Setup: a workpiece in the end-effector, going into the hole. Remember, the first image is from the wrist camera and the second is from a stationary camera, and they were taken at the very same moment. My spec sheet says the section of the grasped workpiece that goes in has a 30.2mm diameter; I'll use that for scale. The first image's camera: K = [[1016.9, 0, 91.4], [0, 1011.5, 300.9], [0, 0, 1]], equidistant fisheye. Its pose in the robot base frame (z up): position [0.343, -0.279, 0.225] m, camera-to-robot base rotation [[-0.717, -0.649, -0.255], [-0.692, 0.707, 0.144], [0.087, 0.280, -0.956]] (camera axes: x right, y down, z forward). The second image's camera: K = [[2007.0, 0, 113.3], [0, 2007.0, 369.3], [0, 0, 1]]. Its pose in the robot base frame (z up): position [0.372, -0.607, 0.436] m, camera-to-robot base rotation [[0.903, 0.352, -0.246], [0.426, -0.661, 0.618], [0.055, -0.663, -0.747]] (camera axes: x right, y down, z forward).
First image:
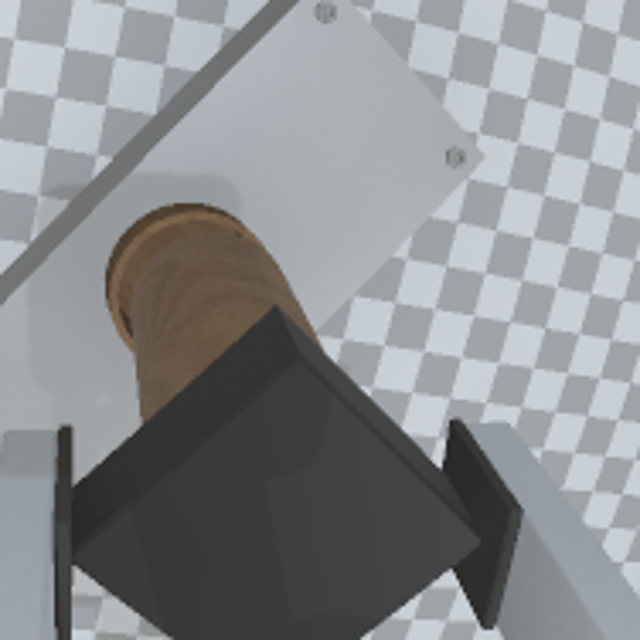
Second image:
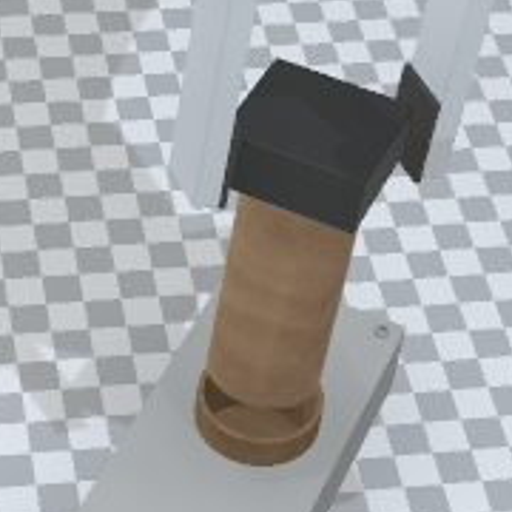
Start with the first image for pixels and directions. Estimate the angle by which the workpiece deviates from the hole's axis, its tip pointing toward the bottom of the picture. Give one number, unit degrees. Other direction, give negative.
-4
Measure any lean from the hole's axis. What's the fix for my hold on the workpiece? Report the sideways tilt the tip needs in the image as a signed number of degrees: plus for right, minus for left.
-5°
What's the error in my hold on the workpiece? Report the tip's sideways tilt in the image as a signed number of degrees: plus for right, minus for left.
5°
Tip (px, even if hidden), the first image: (209, 303)
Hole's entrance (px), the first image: (194, 295)
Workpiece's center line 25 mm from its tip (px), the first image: (225, 356)
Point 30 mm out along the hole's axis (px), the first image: (226, 343)
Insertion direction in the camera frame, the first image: [-0.09, -0.28, 0.96]
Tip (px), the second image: (262, 373)
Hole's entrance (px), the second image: (260, 394)
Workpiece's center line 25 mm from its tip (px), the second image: (278, 302)
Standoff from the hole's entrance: 9.5 mm
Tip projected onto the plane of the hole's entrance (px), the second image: (258, 397)
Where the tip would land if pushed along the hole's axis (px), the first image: (200, 290)
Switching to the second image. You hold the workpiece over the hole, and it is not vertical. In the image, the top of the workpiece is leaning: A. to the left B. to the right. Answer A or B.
B
